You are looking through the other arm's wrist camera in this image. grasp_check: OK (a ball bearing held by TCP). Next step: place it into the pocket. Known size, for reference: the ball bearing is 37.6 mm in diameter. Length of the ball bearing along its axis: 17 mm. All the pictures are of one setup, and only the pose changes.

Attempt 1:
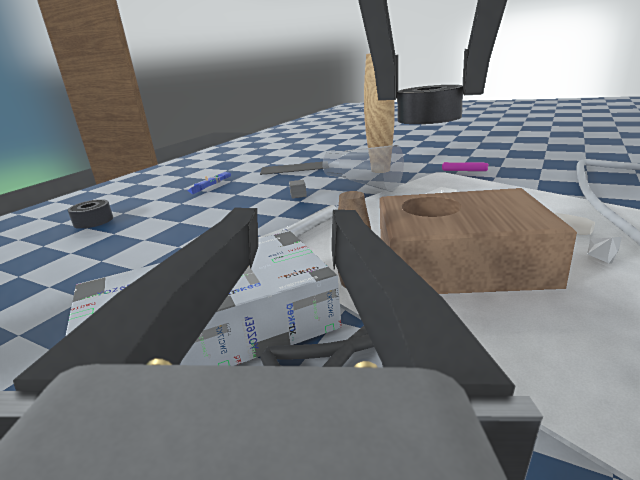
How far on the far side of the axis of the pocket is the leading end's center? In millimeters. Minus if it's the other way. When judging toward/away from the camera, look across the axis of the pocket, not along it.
-4.1

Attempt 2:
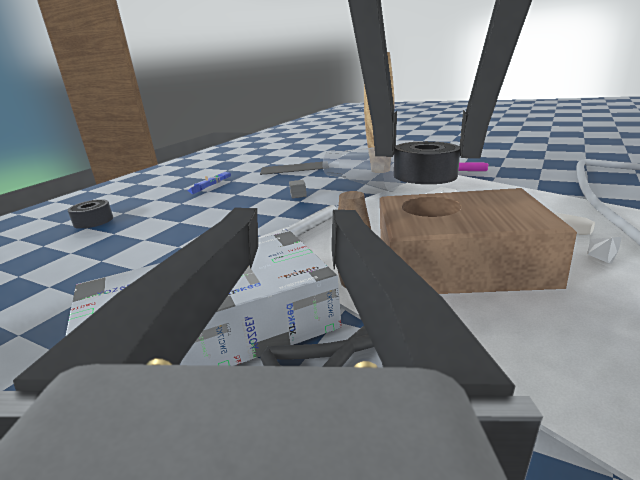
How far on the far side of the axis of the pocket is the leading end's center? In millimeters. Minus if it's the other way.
-20.2

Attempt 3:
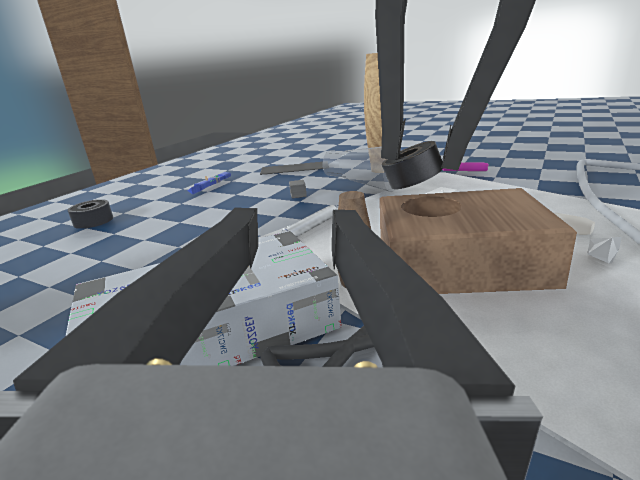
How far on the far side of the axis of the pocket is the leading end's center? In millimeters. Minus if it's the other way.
+9.1

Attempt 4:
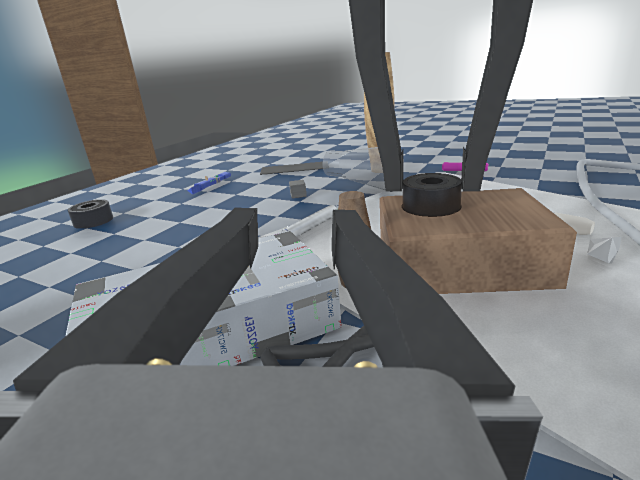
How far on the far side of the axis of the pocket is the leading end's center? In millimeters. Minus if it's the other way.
0.0

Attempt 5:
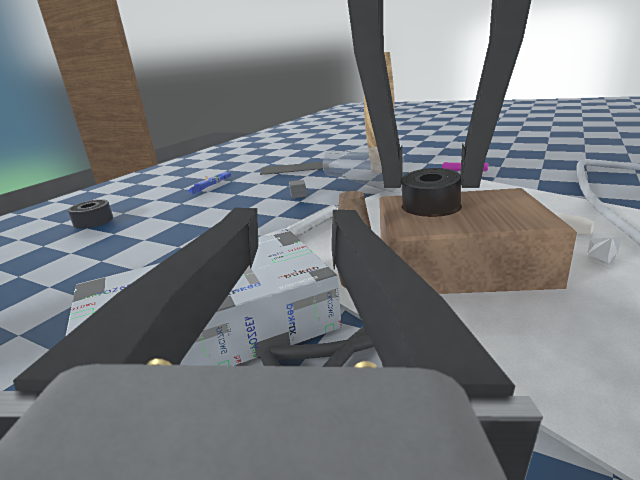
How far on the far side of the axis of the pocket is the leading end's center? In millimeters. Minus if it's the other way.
-0.1

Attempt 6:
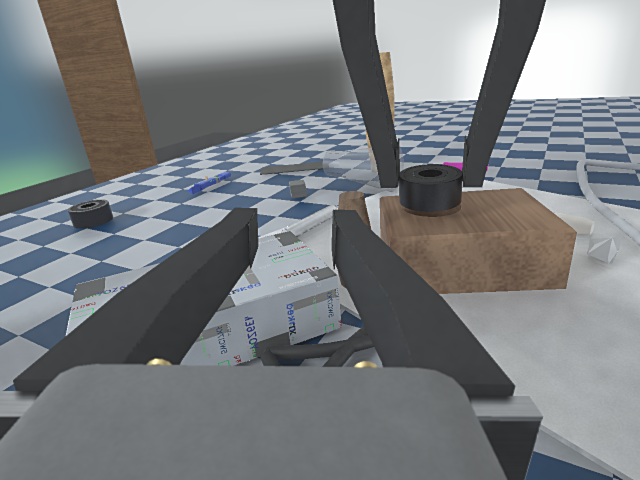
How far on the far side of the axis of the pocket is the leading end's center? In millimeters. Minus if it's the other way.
-17.0

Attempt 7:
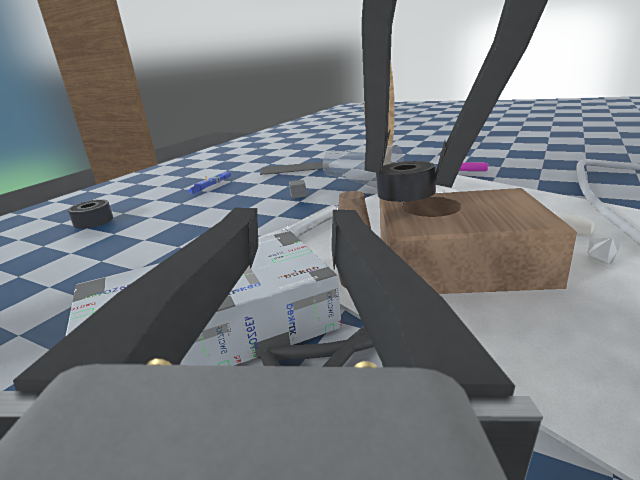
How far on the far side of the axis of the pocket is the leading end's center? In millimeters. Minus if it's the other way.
-4.1

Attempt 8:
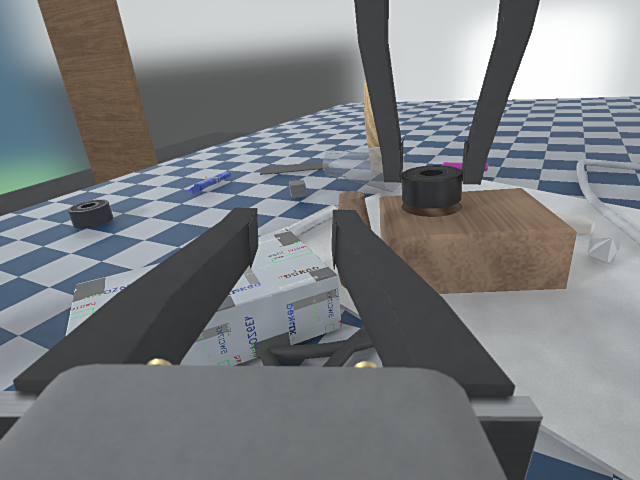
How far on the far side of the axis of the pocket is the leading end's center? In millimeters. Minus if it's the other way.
-4.1
